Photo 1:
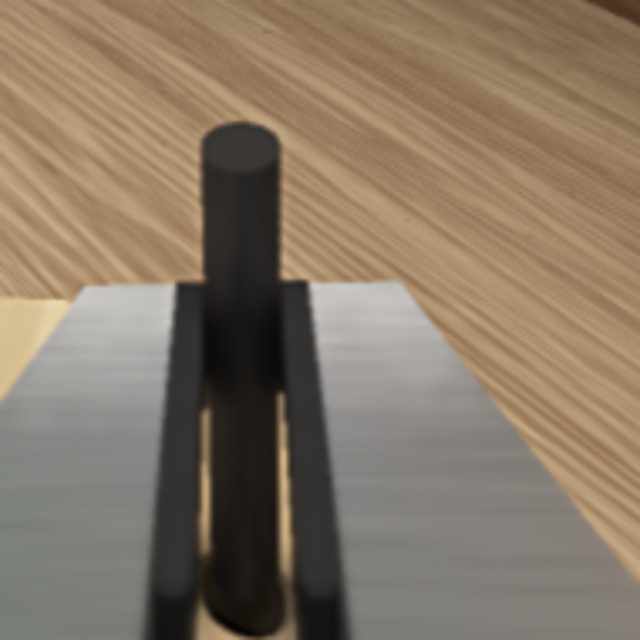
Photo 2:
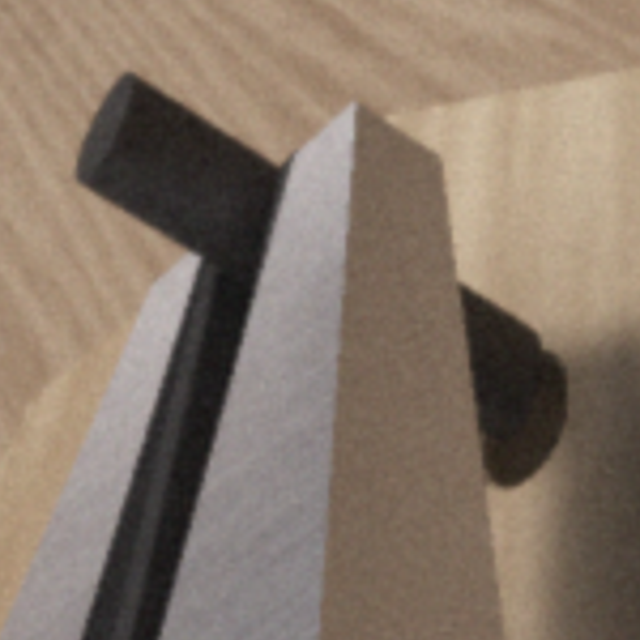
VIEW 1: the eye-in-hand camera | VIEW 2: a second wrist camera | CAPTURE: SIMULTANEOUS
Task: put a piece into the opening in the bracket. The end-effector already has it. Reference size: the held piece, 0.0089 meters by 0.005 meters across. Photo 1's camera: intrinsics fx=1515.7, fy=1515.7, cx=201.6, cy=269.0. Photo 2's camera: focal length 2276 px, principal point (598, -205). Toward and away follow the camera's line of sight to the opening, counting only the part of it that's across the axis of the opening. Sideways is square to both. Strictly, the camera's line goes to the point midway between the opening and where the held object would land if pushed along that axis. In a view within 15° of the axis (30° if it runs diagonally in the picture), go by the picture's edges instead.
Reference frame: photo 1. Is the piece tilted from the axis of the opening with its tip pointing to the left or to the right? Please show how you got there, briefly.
Tip at (245, 561)
30 mm back along its center line: (240, 161)
If it were straight, that would be at (367, 170)
The difference has a component of 122.5 px to the left
At about 16.11 px/mm, that's 122.5 / 16.11 = 7.6 mm
Its tail end leans asin(7.6 / 30) = 15° that way, so its tip points to the right
Final answer: right
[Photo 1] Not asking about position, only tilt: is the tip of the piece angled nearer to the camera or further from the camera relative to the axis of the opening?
further
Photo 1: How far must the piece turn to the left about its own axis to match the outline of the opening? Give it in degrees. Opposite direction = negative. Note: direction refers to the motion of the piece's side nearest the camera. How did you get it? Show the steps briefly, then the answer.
Across its tip, its midline runs from (210, 561) to (281, 561)
Matched to the opening, that would run from (210, 562) to (281, 560)
So it's rolled about 1° to the left
Final answer: -1
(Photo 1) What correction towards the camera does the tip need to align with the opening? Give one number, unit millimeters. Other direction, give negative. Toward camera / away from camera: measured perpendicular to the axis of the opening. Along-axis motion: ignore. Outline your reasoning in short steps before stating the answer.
Photo 1: tip at (245, 561), opening at (244, 590)
Photo 2: tip at (516, 383), opening at (522, 417)
Let g be the gap along the axis, d the offset away from photo 1's camera, and s the offset to the right in photo 1
s ≈ -0.5 mm
In photo 1 it looks 1.9 mm out along the axis: 0.83 g + 0.56 d = 1.9
In photo 2 it looks 1.2 mm across the axis (right is positive): 0.7 d + 0.71 s = 1.2
Solving: g = 0.8 mm, d = 2.2 mm
Final answer: 2.2
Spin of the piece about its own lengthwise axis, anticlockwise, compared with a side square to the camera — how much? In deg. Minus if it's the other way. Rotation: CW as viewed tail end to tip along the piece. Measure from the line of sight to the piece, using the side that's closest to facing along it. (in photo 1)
0
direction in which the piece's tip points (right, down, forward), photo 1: [0.02, 0.91, 0.42]
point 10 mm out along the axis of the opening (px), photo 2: (427, 316)
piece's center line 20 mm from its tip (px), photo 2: (258, 221)
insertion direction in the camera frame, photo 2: [0.55, 0.72, 0.42]
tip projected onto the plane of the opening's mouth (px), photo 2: (523, 391)
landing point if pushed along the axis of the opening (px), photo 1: (242, 571)
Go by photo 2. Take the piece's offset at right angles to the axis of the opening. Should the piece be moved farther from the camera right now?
No
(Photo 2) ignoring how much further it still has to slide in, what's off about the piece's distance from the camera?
it's too far
